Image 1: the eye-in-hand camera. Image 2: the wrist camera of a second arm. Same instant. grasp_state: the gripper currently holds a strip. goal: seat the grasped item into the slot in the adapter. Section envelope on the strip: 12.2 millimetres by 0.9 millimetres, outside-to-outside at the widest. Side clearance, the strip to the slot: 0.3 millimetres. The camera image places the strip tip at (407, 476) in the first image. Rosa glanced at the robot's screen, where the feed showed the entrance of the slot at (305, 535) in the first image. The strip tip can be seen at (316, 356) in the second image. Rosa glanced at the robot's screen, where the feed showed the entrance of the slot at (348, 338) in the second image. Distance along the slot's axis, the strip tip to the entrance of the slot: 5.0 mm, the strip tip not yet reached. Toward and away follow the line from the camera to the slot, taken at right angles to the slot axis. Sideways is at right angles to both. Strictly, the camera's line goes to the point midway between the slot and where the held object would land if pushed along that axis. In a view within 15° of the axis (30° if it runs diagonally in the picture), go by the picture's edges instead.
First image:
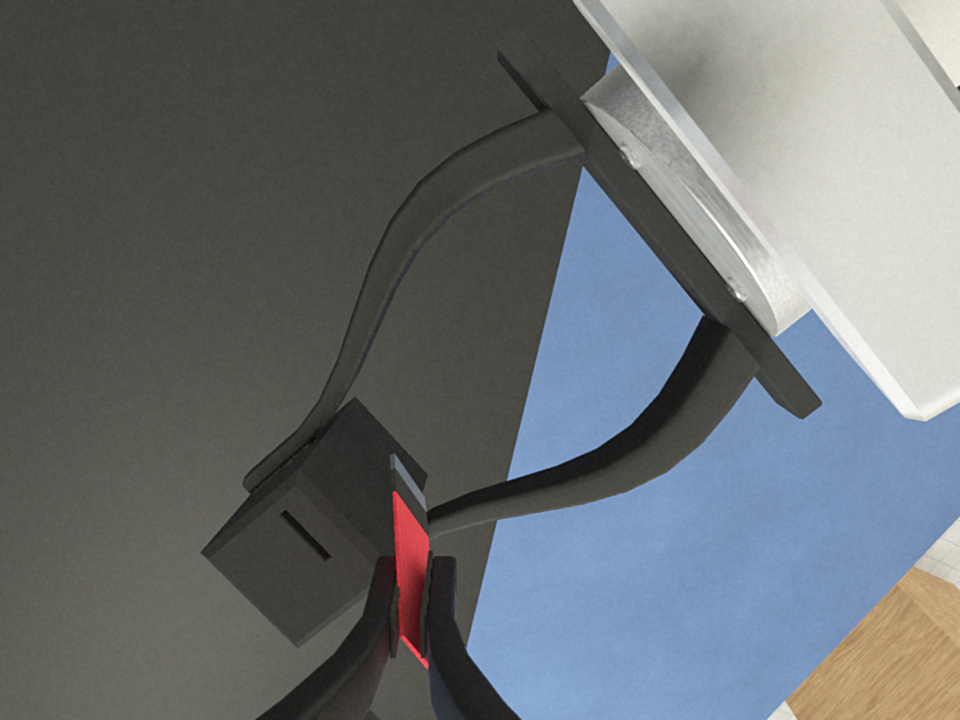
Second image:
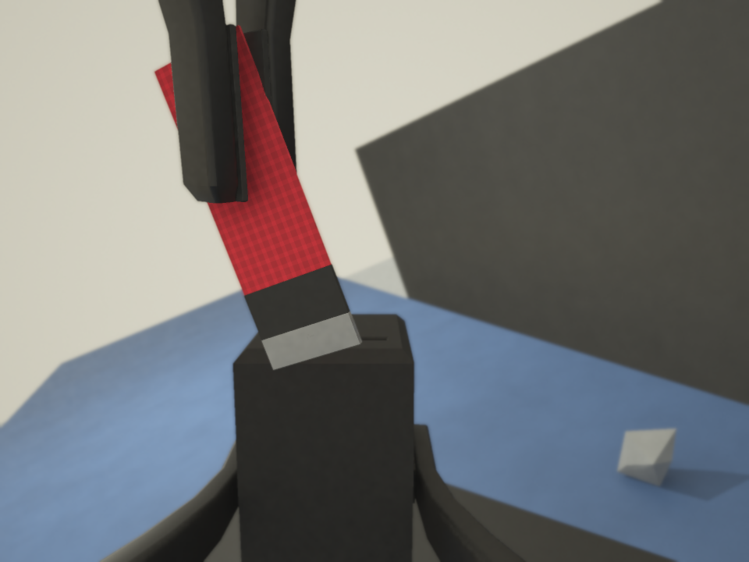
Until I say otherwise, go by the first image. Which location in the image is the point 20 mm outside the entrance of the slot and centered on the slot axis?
(270, 592)
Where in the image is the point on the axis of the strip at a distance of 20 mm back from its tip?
(414, 558)
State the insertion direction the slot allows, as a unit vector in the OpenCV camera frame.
[0.06, -0.24, 0.97]
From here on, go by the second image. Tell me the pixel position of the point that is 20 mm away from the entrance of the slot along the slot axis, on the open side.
(347, 220)
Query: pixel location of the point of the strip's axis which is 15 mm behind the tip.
(271, 241)
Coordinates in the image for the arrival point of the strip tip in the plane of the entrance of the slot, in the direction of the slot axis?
(317, 394)
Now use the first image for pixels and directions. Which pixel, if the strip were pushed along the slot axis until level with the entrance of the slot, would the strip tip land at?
(411, 466)
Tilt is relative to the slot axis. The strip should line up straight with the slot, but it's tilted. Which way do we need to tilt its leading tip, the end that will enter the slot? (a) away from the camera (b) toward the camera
a
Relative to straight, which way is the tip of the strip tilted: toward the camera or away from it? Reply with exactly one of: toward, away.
toward
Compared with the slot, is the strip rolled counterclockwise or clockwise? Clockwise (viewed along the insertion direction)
Clockwise
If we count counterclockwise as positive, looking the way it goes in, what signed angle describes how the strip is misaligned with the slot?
-16°
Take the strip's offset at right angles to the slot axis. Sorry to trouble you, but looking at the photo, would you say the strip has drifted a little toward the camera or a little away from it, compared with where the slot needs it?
toward
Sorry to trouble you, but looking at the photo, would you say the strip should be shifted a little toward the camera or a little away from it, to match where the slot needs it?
away
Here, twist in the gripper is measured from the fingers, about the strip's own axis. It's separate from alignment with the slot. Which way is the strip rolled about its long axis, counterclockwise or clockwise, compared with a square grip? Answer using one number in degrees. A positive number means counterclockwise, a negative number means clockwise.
25
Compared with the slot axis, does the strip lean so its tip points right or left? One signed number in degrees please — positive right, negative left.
-18
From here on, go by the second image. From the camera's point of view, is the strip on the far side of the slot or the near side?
The near side
